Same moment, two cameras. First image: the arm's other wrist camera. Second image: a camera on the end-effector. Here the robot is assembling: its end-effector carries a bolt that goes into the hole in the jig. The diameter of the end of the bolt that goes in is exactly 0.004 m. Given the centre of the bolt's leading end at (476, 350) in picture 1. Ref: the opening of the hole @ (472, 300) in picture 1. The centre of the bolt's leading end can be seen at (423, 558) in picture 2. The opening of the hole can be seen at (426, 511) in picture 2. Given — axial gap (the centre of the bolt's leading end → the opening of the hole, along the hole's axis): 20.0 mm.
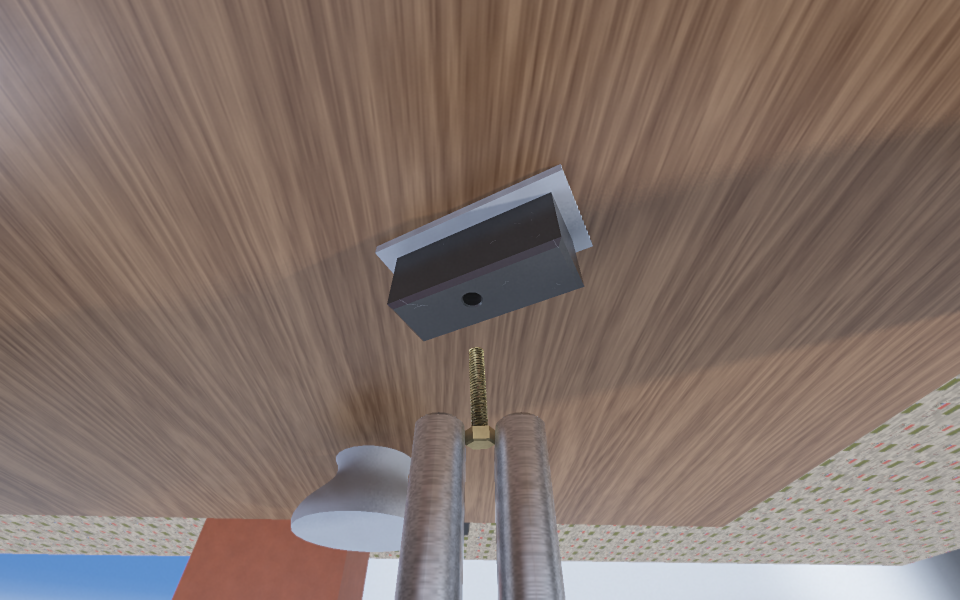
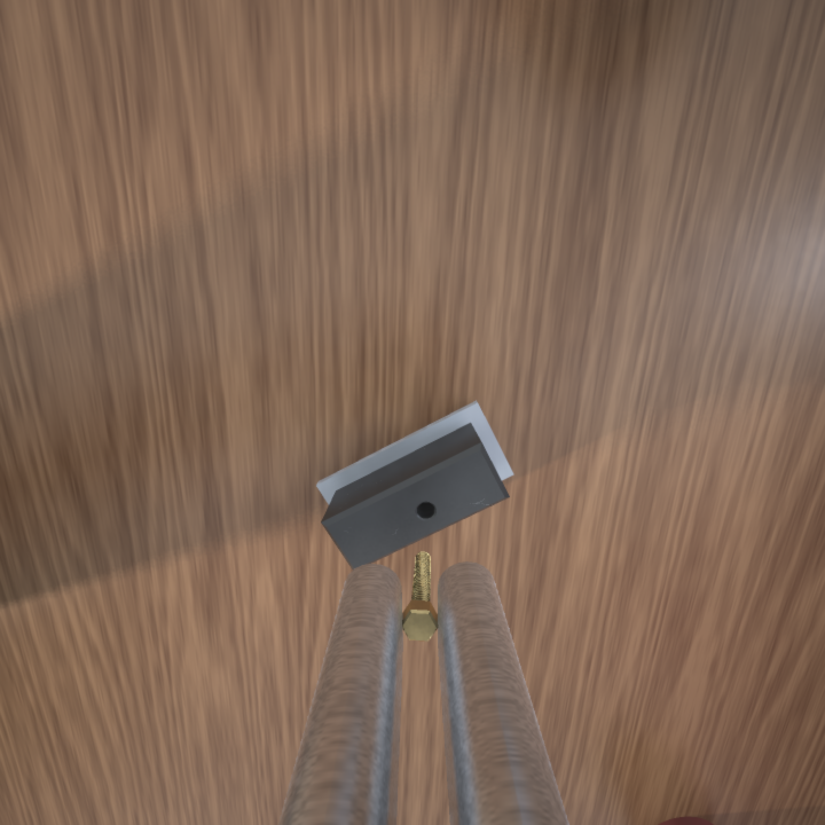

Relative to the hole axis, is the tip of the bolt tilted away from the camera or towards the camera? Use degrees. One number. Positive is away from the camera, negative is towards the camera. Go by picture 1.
-7

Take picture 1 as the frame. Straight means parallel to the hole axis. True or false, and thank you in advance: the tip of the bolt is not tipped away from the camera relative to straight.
True

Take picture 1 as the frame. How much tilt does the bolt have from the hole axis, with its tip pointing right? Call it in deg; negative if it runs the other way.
-3

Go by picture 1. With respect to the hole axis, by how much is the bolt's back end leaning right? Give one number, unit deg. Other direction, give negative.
3

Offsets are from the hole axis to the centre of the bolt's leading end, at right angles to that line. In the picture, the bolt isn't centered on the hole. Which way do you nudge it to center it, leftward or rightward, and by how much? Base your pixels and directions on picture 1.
Leftward, 1 mm

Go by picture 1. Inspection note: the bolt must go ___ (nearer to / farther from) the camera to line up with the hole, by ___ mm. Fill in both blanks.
Farther from, 2 mm

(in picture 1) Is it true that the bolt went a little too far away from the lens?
No
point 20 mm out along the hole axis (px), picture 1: (471, 355)
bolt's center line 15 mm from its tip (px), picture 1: (478, 406)
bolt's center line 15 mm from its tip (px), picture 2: (421, 596)
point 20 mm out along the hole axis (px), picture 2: (428, 551)
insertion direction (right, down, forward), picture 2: [-0.02, -0.24, 0.97]
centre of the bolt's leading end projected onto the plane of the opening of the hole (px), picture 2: (421, 516)
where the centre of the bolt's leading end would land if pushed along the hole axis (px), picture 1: (476, 295)
